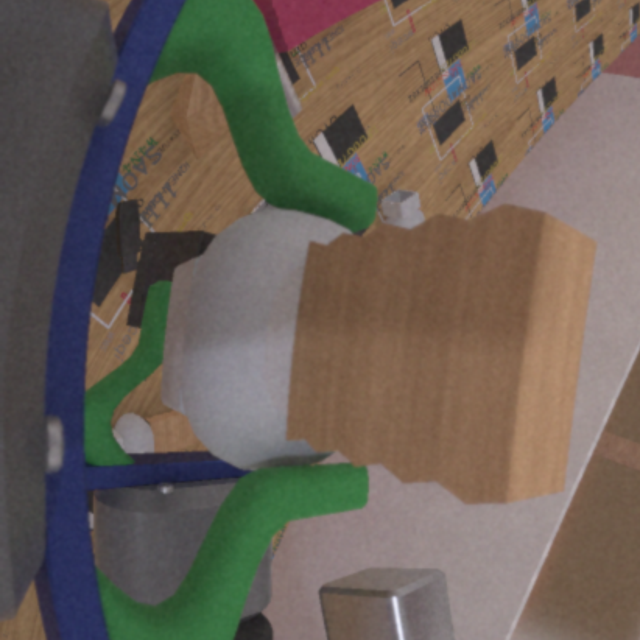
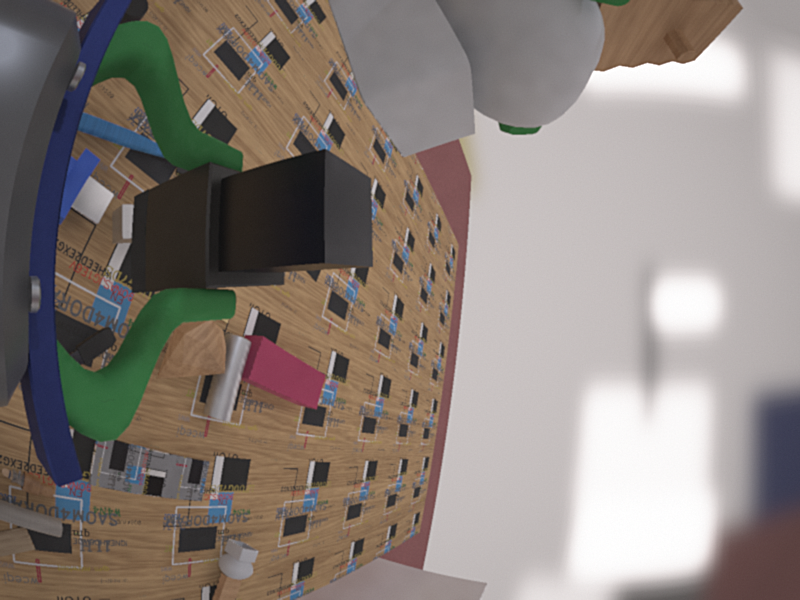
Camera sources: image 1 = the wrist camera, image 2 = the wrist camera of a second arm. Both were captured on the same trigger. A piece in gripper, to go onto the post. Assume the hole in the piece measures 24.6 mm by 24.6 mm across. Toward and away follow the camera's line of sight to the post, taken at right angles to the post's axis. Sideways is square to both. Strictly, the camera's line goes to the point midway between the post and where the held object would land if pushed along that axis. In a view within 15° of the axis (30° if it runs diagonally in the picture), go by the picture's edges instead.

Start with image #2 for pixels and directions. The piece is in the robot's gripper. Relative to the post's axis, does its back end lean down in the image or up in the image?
up

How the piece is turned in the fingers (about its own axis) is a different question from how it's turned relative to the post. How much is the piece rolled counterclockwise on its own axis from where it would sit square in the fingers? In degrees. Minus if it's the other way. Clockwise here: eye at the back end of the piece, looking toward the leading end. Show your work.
Across its leading end, its midline runs from x=351, y=34 to x=387, y=136
Square in the fingers, that would run from x=351, y=34 to x=386, y=135
So it's rolled about 1° counterclockwise
Final answer: +1

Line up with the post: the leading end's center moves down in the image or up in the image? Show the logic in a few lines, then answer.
Leading end at x=367, y=78, post at x=351, y=213
Gap along the axis ≈ 8.9 mm
Pushed straight on, it lands at x=328, y=89
Its miss has a component of 127.9 px up in the image
Scale that way ≈ 4.58 px/mm
Offset = 127.9 / 4.58 = 27.9 mm
Final answer: down

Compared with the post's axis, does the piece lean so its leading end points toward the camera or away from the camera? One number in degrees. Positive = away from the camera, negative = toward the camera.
-11
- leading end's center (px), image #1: x=224, y=338
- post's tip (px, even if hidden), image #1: x=291, y=300
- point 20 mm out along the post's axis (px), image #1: x=343, y=307
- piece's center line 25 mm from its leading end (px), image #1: x=269, y=340
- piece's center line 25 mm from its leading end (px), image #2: x=486, y=40
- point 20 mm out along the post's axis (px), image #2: x=441, y=204
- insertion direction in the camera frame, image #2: [-0.95, 0.01, 0.32]
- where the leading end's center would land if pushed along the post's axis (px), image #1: x=204, y=333

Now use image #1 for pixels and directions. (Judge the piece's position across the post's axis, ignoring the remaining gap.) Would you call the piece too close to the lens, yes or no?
Yes

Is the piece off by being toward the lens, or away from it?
Toward the lens, 25.4 mm.
